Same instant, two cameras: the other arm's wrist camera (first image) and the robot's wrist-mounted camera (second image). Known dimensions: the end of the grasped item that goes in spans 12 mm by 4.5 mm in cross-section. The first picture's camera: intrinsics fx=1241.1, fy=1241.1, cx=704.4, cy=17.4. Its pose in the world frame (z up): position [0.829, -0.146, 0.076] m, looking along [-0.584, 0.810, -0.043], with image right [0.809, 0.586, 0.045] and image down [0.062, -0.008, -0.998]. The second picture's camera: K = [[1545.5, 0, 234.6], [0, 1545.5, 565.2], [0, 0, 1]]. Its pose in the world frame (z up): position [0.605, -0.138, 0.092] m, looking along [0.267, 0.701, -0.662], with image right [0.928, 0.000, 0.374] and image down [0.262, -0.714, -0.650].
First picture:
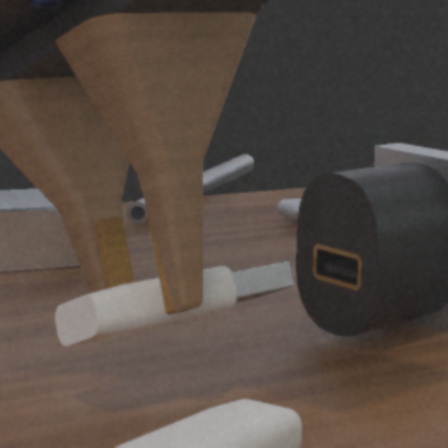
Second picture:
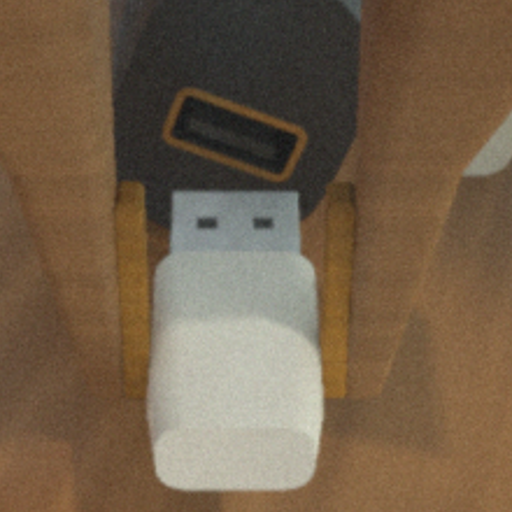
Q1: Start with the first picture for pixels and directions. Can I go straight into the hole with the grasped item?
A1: No. Turn the grasped item 22 deg clockwise, as seen from its back end. Then slide it straight in.
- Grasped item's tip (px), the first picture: [273, 279]
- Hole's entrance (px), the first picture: [336, 266]
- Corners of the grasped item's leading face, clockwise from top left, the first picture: [252, 274], [290, 260], [295, 285], [257, 298]
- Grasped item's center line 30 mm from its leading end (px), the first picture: [114, 312]
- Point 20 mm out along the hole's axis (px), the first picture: [244, 285]
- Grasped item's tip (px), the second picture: [235, 210]
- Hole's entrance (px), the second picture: [234, 135]
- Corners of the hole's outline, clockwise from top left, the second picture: [186, 93], [301, 135], [281, 176], [168, 136]
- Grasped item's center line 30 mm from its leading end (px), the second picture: [235, 409]
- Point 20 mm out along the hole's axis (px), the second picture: [234, 245]
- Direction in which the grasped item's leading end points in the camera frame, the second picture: [0.00, -0.71, 0.70]
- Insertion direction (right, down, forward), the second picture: [0.00, -0.71, 0.70]
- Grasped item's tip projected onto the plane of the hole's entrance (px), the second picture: [235, 135]
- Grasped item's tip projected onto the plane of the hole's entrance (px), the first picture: [337, 266]
